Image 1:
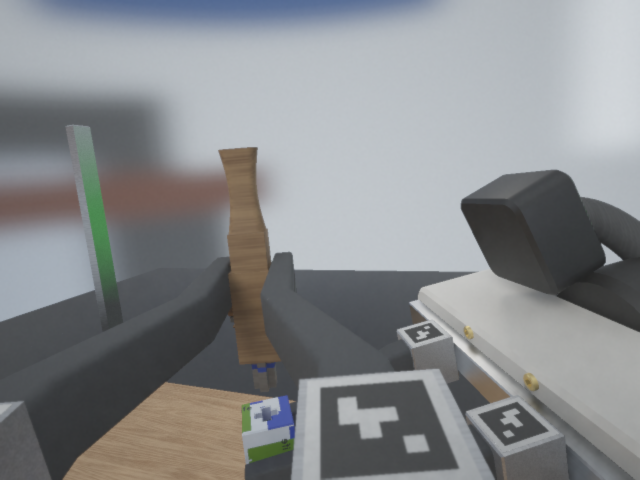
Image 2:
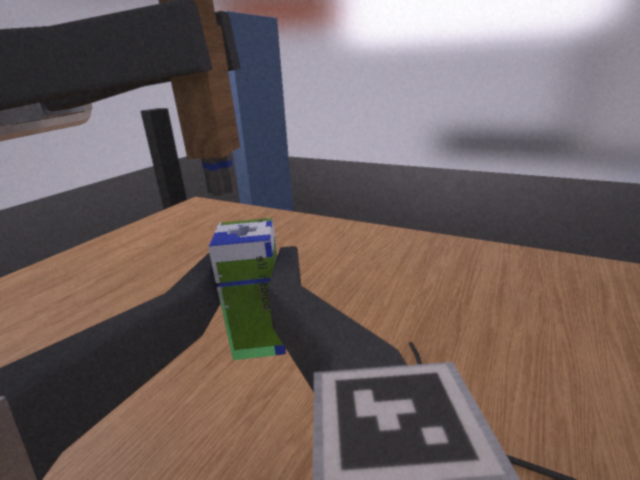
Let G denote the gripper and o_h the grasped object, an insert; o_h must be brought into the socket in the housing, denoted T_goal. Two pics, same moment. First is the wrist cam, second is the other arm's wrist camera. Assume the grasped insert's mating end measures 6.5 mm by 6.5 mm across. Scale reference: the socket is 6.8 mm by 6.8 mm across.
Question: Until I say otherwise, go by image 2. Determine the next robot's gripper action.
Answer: Turn the insert 12.6 deg counterclockwise, as seen from its back end. Shift the insert 3.2 mm right. Then guide it straight in.
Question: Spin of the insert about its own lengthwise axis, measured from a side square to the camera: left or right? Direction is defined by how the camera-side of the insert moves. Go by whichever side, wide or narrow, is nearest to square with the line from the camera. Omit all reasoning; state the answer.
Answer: Left
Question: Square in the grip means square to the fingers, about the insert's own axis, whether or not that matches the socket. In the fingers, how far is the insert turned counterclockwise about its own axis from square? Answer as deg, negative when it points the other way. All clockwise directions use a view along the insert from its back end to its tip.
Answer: 0.0
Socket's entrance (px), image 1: x=266, y=413
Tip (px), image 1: x=266, y=385
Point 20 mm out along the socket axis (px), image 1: x=259, y=353
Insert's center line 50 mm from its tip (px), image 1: x=246, y=219
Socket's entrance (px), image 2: x=242, y=230
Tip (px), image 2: x=222, y=192
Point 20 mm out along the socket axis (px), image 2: x=229, y=153
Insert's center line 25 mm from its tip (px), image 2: x=202, y=82
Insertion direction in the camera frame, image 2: [0.06, 0.91, 0.41]
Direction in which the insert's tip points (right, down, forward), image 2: [0.06, 0.91, 0.41]
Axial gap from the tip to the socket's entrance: 10.9 mm
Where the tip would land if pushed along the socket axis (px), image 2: x=230, y=232
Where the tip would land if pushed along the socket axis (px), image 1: x=270, y=418
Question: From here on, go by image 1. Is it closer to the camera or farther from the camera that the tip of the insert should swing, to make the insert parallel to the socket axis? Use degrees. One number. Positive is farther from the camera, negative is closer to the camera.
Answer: 0.0
